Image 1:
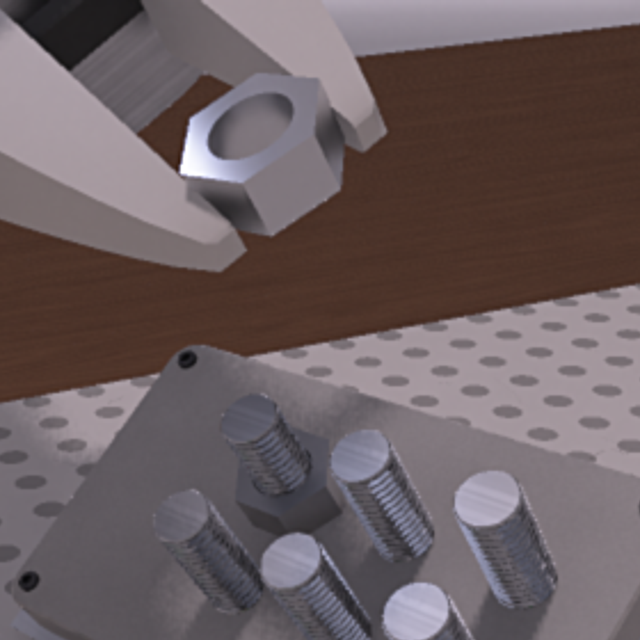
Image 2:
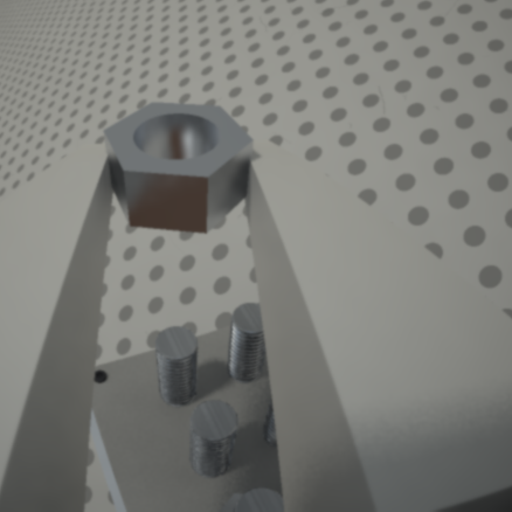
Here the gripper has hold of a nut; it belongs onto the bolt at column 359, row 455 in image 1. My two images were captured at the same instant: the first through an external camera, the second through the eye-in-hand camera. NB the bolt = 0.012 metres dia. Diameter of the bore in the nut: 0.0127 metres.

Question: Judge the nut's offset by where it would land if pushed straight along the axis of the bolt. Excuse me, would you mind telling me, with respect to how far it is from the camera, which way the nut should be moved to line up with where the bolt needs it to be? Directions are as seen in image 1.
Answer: Farther from the camera
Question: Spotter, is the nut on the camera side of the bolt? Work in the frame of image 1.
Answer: Yes
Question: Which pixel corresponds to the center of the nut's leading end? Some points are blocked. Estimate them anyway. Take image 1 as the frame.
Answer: (278, 181)
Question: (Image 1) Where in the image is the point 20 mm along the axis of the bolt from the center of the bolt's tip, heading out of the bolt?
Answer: (321, 387)
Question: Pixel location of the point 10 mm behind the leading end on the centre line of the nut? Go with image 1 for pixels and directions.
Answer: (250, 127)
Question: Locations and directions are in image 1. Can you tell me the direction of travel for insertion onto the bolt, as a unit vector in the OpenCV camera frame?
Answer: [0.41, 0.51, 0.75]
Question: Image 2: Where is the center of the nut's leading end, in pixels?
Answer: (178, 190)
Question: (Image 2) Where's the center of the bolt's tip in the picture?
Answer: (214, 419)
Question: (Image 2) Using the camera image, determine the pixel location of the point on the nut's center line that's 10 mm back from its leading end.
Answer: (176, 135)
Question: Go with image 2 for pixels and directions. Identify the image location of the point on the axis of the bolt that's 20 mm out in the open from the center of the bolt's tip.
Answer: (218, 377)
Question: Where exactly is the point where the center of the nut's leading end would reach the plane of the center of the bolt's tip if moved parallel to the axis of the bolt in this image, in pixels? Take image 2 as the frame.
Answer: (182, 399)
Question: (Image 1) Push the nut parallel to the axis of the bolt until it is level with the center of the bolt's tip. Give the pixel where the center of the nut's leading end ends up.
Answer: (413, 445)
